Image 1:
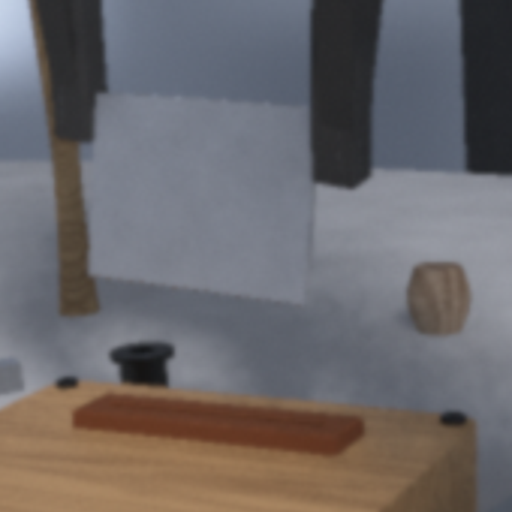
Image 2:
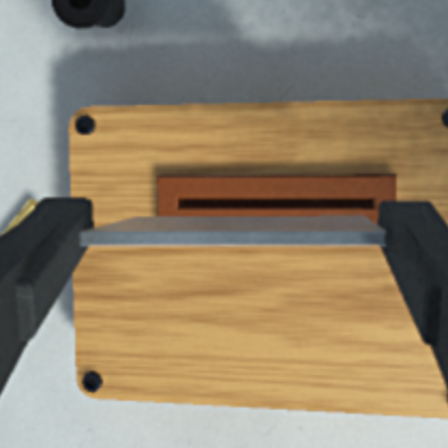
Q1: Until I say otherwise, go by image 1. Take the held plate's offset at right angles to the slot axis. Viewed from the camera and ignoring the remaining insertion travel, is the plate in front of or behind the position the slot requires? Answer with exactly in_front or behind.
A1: behind
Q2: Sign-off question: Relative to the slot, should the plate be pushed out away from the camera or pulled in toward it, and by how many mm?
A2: In toward the camera, 1.1 mm
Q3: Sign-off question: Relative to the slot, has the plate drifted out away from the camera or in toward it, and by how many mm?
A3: Out away from the camera, 1.1 mm
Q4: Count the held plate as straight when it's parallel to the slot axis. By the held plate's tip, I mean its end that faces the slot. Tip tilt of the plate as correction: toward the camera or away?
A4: As correction, the tip should be tilted 2° away from the camera.
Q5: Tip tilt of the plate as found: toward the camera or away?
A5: As found, the tip is tilted 2° toward the camera.
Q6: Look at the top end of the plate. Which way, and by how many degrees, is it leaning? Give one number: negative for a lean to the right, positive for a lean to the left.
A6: -7°
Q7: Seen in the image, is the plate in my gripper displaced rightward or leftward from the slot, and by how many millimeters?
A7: Leftward, 2.1 mm
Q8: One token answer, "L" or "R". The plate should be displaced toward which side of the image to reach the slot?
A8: R
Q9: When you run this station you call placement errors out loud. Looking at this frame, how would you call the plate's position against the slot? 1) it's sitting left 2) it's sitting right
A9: 1
